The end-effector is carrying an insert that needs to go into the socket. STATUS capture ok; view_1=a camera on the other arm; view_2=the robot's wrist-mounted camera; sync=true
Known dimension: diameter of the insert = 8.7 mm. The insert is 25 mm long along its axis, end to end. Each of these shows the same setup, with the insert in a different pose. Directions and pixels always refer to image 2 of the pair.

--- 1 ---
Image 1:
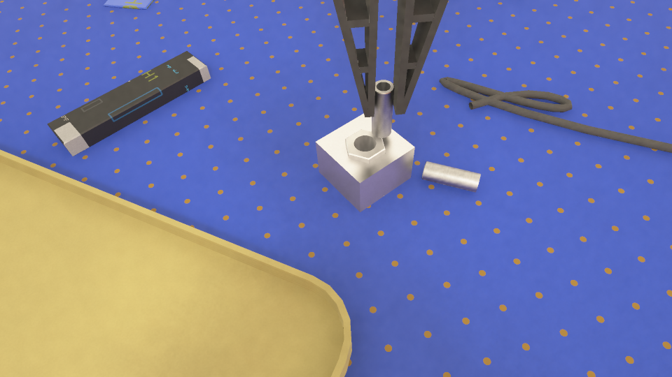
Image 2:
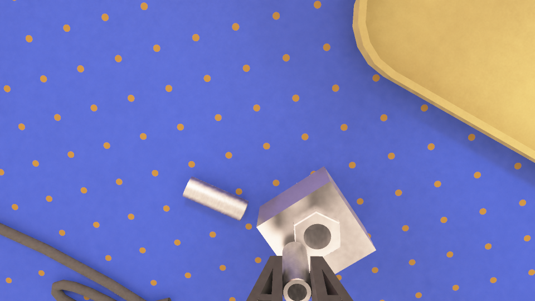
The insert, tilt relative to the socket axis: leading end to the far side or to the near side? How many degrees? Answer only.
0°

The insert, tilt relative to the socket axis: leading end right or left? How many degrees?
0°

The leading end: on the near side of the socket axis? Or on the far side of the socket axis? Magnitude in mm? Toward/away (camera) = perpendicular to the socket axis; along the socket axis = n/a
far side, 4.8 mm

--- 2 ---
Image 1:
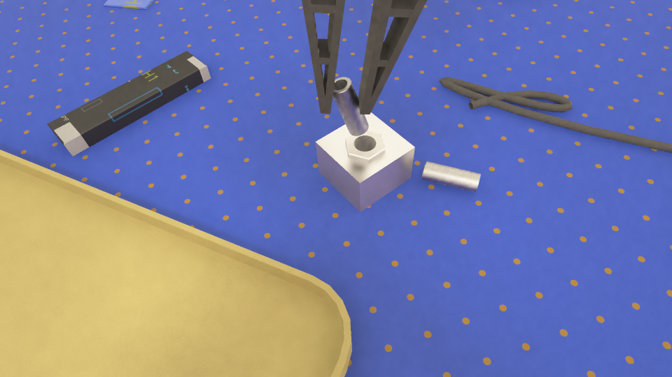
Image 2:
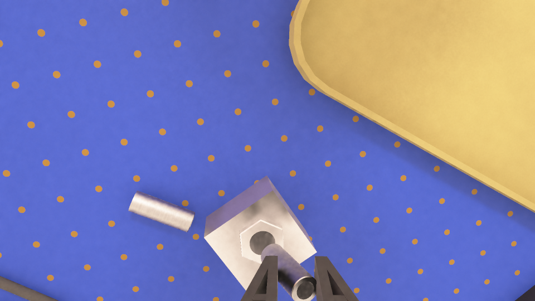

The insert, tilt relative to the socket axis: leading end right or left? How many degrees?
left, 16°

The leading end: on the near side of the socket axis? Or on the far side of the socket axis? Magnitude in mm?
far side, 1.1 mm

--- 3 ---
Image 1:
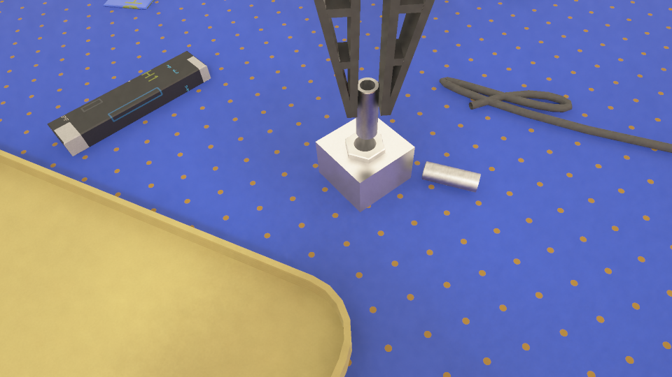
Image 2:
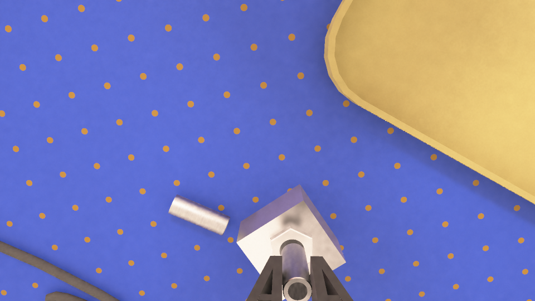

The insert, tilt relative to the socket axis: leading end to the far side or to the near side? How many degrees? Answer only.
far side, 3°

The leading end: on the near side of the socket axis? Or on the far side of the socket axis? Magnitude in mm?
near side, 4.2 mm

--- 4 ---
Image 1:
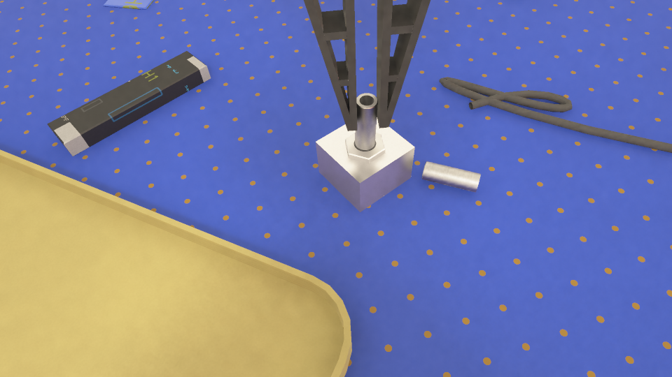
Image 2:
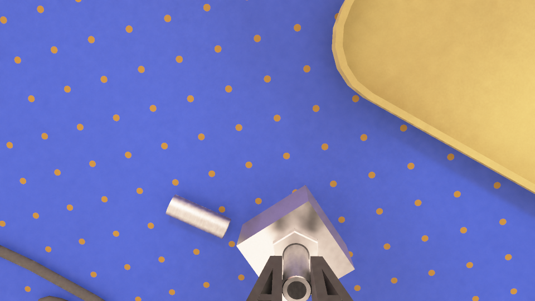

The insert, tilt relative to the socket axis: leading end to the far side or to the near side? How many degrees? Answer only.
far side, 3°

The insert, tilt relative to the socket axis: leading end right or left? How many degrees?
right, 1°

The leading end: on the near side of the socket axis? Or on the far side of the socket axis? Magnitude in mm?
near side, 0.1 mm
